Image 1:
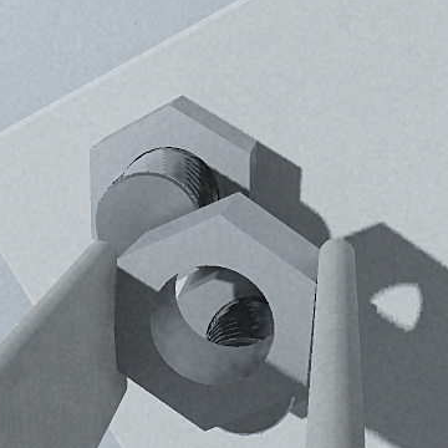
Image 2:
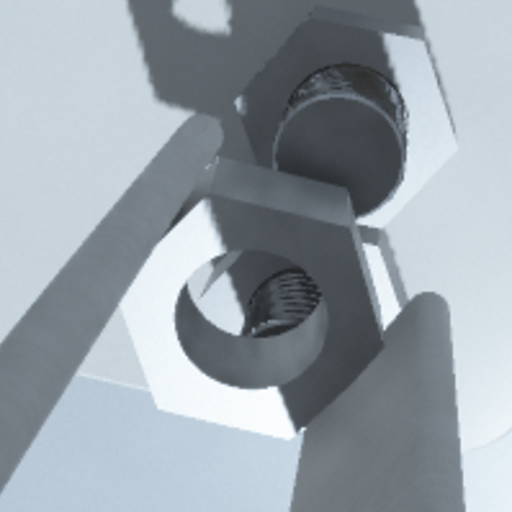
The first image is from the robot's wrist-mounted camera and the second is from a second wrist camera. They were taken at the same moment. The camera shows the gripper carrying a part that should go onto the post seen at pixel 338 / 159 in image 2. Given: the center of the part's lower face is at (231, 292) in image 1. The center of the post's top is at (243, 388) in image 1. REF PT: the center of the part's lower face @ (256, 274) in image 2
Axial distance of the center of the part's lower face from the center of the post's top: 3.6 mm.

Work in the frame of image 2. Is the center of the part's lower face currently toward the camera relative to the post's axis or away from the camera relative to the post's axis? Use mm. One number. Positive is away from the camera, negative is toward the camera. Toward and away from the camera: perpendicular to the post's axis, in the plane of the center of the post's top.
15.1

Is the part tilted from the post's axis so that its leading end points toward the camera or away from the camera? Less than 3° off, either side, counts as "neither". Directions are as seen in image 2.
neither

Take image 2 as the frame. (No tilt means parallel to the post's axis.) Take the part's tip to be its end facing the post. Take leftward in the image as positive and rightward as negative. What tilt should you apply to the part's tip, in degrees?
-5°

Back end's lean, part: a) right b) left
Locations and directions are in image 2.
a
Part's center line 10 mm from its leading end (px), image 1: (217, 316)
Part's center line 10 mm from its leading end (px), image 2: (252, 308)
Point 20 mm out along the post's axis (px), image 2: (327, 206)
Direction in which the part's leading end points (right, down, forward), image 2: [-0.05, -0.27, 0.96]
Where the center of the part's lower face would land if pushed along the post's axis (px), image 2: (259, 264)
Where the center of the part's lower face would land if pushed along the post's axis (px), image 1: (234, 285)

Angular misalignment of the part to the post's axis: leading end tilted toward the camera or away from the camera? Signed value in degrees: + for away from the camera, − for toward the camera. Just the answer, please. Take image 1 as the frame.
-2

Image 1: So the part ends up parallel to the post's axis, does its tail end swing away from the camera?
No

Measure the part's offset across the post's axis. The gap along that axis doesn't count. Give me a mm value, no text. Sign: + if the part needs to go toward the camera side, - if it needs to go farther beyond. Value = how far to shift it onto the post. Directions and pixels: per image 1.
-15.1

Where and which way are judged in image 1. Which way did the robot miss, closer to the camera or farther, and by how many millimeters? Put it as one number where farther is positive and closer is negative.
-15.1 mm
